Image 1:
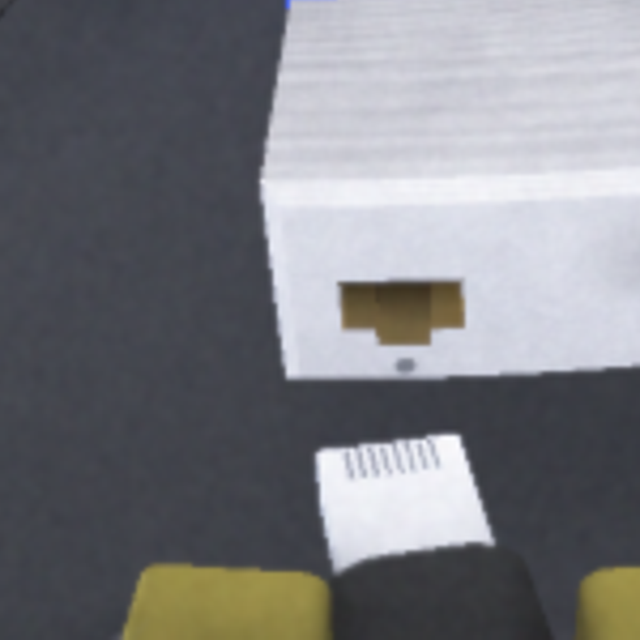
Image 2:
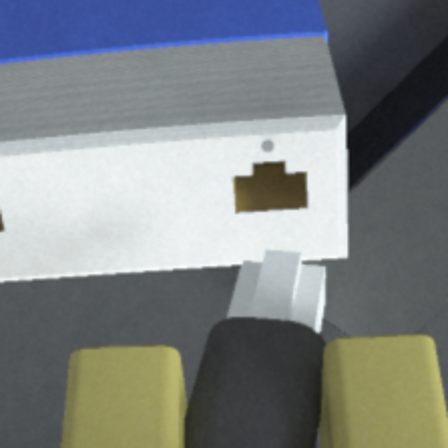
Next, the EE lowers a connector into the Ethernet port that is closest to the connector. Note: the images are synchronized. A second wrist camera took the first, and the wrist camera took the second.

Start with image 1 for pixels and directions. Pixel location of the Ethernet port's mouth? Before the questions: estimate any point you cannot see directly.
(402, 305)
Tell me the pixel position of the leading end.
(387, 467)
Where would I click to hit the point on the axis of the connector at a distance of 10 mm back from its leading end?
(410, 552)
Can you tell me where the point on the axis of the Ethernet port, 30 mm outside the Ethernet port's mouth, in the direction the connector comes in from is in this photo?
(399, 547)
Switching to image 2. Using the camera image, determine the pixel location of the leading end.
(284, 280)
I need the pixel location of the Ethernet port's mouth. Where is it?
(270, 192)
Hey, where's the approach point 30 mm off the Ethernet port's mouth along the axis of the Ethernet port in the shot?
(279, 306)
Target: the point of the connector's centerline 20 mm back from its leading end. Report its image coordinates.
(262, 381)
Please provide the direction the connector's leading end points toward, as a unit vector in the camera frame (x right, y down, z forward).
[0.16, -0.65, 0.74]
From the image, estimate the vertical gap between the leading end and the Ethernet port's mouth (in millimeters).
22.3
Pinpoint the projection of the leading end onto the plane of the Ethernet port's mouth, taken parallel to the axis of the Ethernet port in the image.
(277, 199)
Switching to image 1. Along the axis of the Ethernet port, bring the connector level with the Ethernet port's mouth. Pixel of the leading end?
(391, 295)
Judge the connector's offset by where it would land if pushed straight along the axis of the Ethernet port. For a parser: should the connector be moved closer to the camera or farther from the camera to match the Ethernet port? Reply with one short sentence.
It should be moved farther from the camera.
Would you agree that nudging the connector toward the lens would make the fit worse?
Yes
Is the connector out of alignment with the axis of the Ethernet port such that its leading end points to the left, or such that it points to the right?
Left
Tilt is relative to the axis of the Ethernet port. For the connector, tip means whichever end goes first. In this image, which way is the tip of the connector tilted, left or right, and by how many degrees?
Left, 11 degrees
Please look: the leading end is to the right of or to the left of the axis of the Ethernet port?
Left
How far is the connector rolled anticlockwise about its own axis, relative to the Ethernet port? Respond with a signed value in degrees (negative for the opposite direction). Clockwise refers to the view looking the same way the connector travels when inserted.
-2
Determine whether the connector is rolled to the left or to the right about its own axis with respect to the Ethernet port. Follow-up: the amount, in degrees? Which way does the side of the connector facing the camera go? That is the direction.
2 degrees right
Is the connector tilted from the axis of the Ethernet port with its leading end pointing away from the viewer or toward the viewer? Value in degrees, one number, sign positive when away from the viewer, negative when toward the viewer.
+4
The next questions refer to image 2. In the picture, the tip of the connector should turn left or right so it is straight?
left
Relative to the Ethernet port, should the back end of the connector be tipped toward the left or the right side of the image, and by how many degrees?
Toward the right side, 11 degrees
